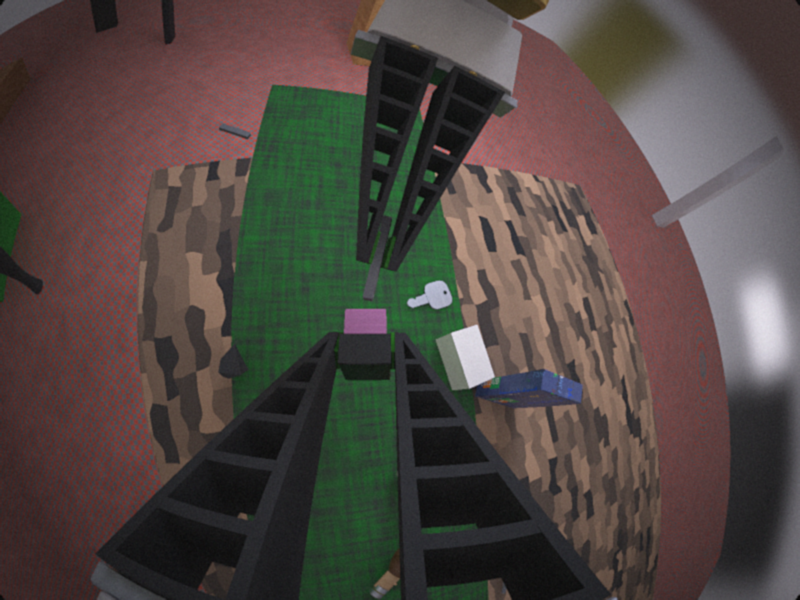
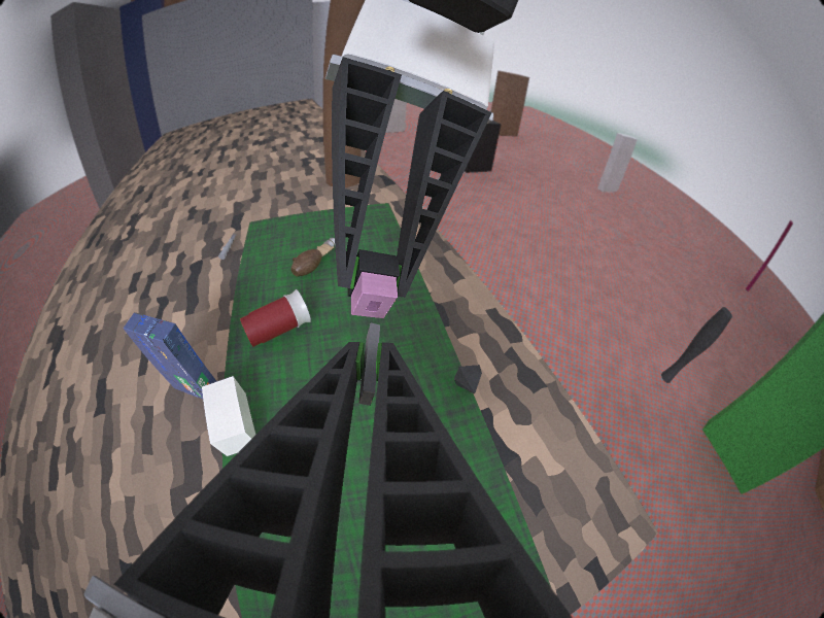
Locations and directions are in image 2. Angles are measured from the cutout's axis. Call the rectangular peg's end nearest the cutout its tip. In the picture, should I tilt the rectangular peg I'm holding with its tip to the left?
Yes
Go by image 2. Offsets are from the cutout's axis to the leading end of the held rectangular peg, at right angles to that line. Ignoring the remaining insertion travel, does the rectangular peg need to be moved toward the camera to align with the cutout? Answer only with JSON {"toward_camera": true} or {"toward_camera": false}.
{"toward_camera": true}
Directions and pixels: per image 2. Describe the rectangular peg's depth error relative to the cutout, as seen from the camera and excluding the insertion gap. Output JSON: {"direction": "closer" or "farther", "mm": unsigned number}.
{"direction": "farther", "mm": 2}
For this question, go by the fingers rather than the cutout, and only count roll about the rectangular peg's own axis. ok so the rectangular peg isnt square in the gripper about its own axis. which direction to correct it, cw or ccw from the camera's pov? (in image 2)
ccw
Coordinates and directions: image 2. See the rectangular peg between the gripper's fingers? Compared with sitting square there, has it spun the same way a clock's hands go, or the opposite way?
It has spun the same way as a clock's hands, by 15.5°.
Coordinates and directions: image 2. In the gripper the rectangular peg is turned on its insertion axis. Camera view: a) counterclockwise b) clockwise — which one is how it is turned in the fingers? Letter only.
b
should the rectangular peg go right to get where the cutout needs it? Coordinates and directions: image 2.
yes
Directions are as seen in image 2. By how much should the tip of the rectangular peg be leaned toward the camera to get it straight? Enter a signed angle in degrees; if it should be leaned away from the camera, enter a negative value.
25.1°
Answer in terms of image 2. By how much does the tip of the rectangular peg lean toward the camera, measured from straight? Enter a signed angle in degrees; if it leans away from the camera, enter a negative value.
-25.1°
